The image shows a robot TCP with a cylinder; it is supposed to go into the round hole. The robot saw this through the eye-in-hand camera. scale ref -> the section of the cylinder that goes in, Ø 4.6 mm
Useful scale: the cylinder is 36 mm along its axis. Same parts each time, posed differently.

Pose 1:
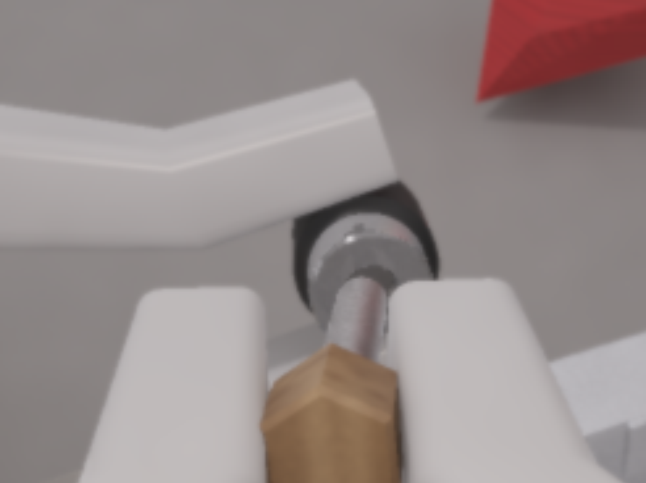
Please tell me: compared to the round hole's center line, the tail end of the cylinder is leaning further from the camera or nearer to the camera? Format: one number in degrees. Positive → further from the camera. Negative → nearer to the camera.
-2

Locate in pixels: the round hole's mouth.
(372, 294)

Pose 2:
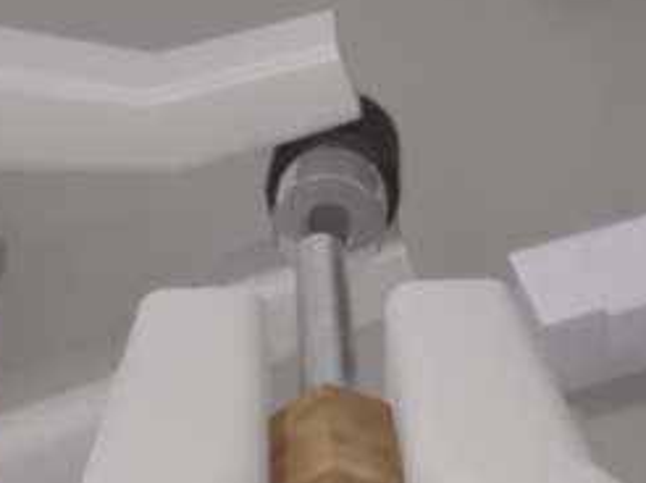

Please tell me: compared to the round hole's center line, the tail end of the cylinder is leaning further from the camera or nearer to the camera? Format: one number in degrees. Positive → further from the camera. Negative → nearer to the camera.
+3

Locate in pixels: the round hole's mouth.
(328, 228)

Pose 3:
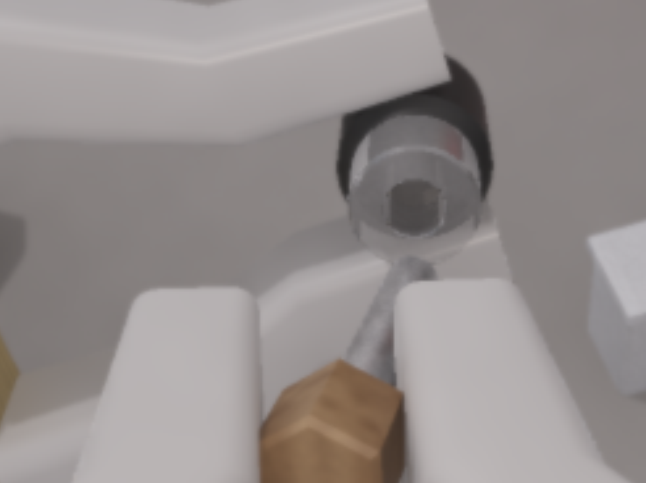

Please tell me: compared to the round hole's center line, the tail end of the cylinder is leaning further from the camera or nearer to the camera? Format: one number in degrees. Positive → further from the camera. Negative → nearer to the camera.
-5

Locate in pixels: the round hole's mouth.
(414, 209)

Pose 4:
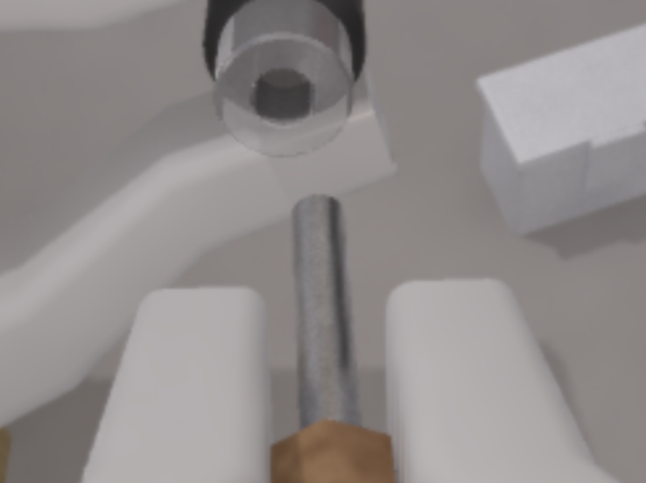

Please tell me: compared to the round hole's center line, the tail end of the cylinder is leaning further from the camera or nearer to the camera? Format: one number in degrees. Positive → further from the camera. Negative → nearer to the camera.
+7

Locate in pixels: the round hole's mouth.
(283, 99)

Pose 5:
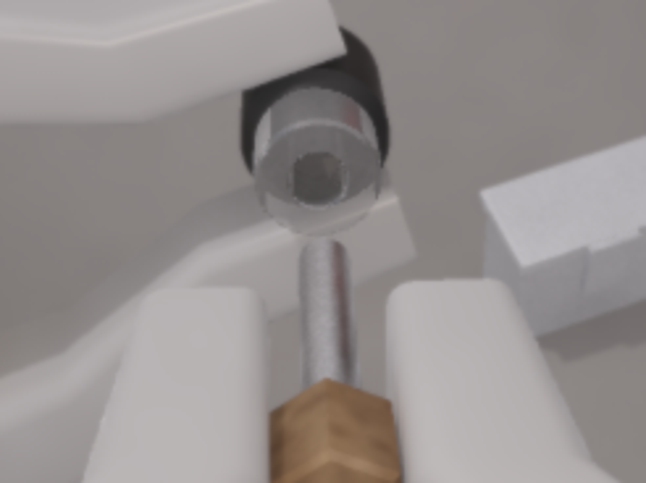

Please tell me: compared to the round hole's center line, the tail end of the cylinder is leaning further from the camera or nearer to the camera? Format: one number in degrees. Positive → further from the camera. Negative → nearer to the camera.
-2

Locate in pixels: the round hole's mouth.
(318, 180)

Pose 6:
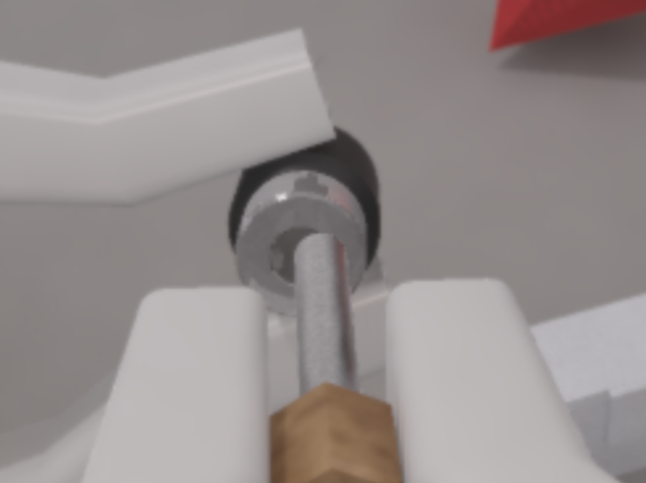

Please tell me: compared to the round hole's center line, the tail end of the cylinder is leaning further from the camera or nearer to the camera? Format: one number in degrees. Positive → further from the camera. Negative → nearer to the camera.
+10

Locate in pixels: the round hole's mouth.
(300, 257)

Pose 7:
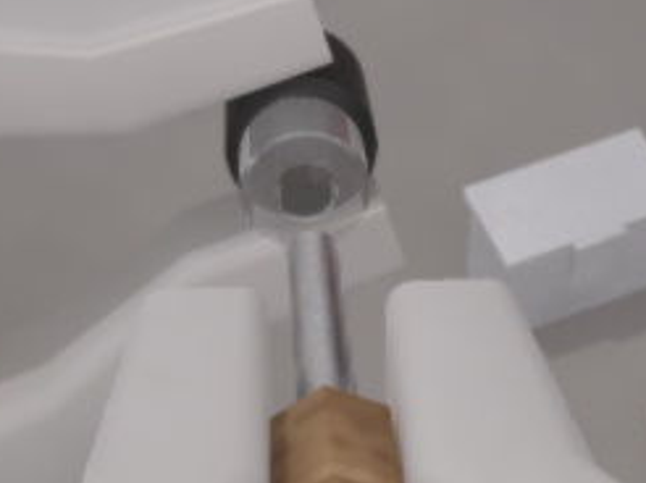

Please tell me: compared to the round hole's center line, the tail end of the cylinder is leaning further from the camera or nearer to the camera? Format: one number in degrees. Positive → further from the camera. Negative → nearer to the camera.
0

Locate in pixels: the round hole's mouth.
(305, 193)

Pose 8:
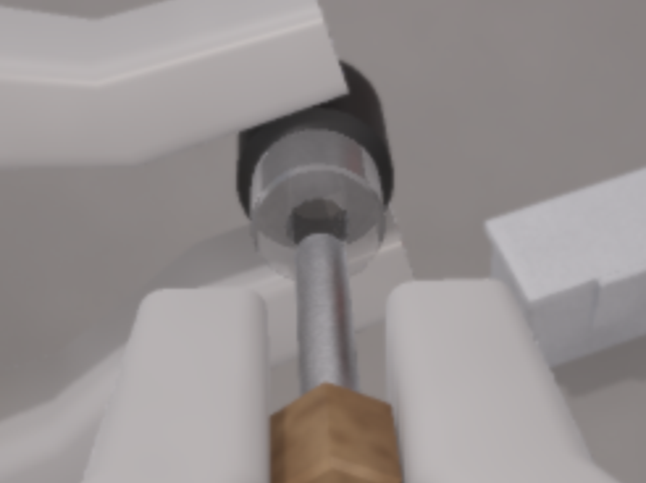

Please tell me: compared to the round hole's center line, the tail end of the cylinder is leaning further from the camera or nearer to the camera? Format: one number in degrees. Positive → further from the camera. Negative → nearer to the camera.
0

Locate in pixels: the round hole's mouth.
(318, 228)
